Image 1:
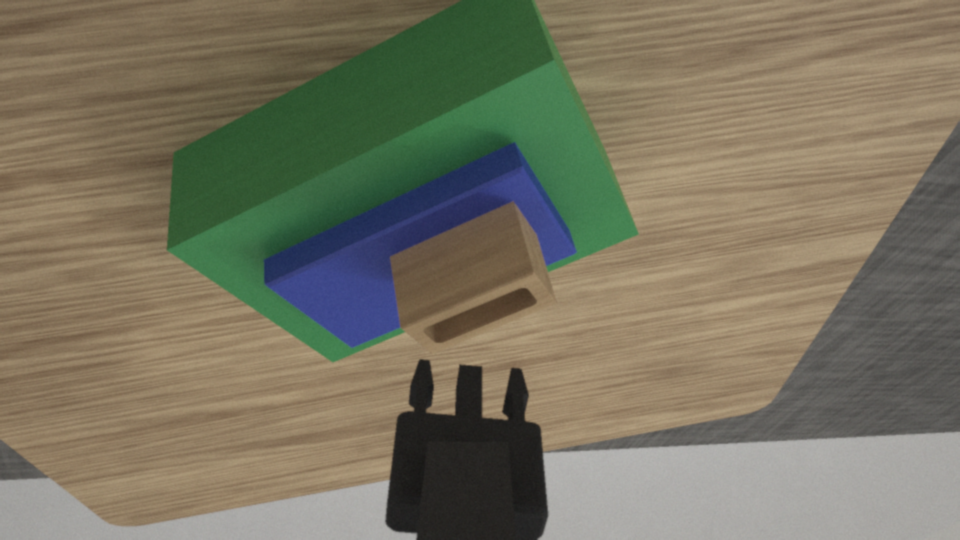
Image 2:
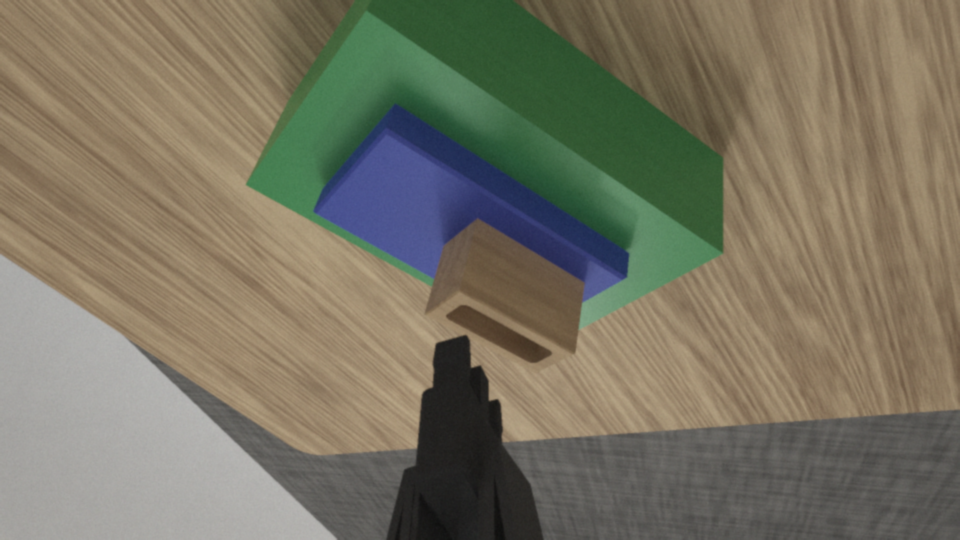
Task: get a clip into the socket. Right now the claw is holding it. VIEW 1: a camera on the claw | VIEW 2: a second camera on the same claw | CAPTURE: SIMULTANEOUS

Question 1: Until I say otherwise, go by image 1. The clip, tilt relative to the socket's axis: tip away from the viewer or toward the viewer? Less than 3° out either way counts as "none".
Away
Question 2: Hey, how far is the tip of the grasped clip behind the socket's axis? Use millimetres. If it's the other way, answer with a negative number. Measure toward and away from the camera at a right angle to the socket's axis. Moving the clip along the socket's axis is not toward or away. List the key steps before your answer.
Image 1: tip at (468, 375), socket at (479, 316)
Image 2: tip at (469, 375), socket at (499, 335)
Let g be the gap along the axis, d the offset away from image 1's camera, and s the offset to the right in image 1
s ≈ -5.4 mm
In image 1 it looks 12.6 mm out along the axis: 0.85 g + 0.53 d + 0.01 s = 12.6
In image 2 it looks -4.9 mm across the axis (right is positive): -0.75 d + 0.66 s = -4.9
Solving: g = 13.8 mm, d = 1.8 mm
=> +1.8
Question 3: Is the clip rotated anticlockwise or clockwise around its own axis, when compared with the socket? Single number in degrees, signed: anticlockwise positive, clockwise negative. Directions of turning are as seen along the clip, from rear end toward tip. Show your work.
Across its tip, its midline runs from (417, 371) to (519, 380)
Matched to the socket, that would run from (423, 392) to (515, 358)
So it's rolled about 34° clockwise
=> -34
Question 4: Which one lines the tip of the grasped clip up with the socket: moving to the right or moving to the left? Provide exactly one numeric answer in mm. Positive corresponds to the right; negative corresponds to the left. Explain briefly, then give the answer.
Tip at (468, 375), socket at (479, 316)
Gap along the axis ≈ 13.8 mm
Pushed straight in, it lands at (458, 325)
Its miss has a component of 22.6 px to the left
Scale that way ≈ 4.21 px/mm
Offset = 22.6 / 4.21 = 5.4 mm
=> +5.4
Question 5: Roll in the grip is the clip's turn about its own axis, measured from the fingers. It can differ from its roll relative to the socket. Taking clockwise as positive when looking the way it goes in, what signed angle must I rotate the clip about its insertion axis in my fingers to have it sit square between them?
-7°
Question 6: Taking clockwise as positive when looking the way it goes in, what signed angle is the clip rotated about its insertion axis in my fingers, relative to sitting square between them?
7°
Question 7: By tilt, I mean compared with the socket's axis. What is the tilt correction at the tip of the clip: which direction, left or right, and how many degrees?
Left, 8°
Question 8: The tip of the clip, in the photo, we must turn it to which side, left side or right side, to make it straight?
left
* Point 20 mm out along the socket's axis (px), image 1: (496, 391)
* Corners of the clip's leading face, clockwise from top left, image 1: (418, 358), (522, 368), (517, 392), (416, 383)
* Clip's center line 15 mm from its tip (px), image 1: (468, 425)
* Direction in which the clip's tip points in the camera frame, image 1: [0.00, -0.58, 0.81]
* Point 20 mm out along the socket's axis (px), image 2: (484, 409)
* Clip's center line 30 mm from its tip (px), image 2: (467, 482)
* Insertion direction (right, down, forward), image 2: [0.19, -0.79, 0.58]
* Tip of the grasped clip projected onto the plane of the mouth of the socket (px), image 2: (480, 325)
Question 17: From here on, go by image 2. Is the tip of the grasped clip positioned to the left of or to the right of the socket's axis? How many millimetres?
Left, 5.0 mm
